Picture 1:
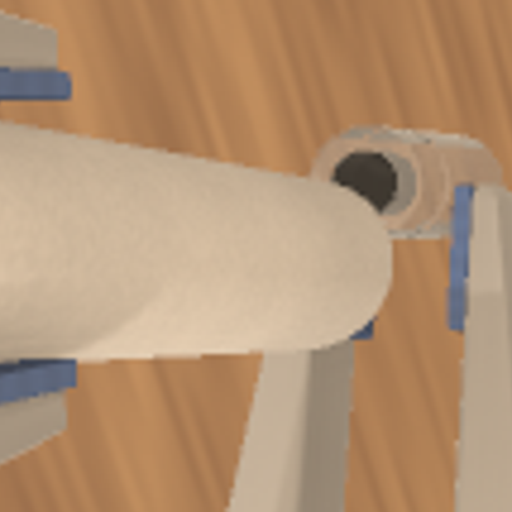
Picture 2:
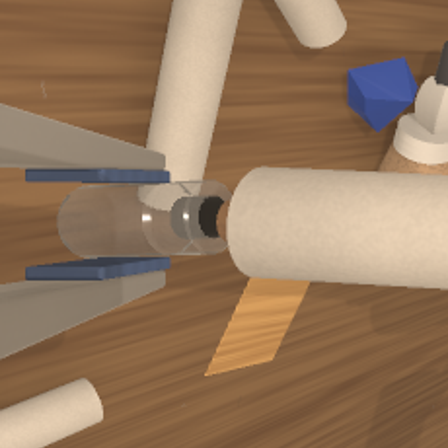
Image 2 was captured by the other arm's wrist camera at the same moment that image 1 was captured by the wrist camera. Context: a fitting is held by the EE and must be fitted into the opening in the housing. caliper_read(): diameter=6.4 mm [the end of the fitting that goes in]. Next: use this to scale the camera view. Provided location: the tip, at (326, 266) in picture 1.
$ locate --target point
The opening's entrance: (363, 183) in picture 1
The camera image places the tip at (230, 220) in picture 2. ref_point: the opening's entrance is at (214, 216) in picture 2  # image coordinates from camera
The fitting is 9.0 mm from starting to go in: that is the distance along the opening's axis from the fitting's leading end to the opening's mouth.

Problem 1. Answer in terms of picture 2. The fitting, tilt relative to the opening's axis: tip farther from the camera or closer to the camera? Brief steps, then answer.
Tip at (230, 220)
30 mm back along its center line: (429, 230)
If it were straight, that would be at (424, 212)
The difference has a component of 5.2 px farther from the camera
At about 3.0 px/mm, that's 5.2 / 3.0 = 1.7 mm
Its back end leans asin(1.7 / 30) = 3° that way, so its tip points closer to the camera
Answer: closer
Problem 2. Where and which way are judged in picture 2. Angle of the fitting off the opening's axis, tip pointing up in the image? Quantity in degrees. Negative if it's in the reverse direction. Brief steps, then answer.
Tip at (230, 220)
30 mm back along its center line: (429, 230)
If it were straight, that would be at (424, 212)
The difference has a component of 18.3 px down in the image
At about 7.1 px/mm, that's 18.3 / 7.1 = 2.6 mm
Its back end leans asin(2.6 / 30) = 5° that way, so its tip points up in the image
Answer: 5
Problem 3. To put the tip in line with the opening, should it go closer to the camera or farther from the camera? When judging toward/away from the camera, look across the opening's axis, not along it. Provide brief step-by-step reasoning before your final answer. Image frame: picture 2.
Picture 2: tip at (230, 220), opening at (214, 216)
Picture 1: tip at (326, 266), opening at (363, 183)
Let g be the gap along the axis, d the offset away from picture 2's camera, and s the offset downward in picture 2
s ≈ 0.6 mm
In picture 2 it looks 2.0 mm out along the axis: 0.79 g + 0.62 d = 2.0
In picture 1 it looks 8.2 mm across the axis (down is positive): -1.0 d - 0.03 s = 8.2
Solving: g = 9.0 mm, d = -8.2 mm
Answer: farther
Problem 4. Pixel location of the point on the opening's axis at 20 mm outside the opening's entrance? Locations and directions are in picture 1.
(264, 180)
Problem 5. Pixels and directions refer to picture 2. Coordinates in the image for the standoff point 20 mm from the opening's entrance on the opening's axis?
(330, 212)
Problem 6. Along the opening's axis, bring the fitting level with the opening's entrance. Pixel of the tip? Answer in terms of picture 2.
(175, 222)
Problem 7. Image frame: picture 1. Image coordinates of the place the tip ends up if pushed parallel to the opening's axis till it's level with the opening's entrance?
(368, 263)
